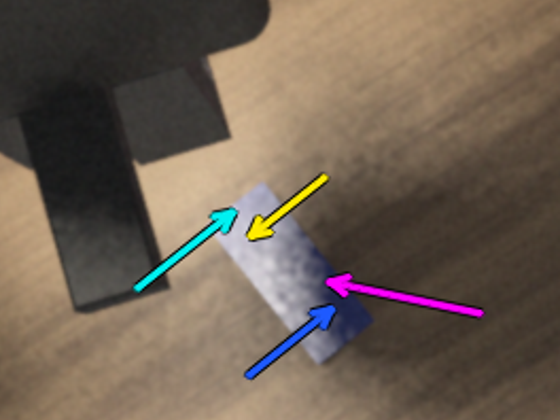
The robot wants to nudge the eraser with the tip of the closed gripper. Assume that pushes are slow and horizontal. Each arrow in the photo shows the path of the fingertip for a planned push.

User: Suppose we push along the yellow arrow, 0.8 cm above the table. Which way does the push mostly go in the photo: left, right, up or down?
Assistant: left

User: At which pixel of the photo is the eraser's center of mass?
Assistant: (291, 274)

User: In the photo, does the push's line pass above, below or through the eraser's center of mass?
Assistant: Above it

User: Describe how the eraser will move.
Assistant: It slides, and turns counterclockwise by about 40° (seen from above).
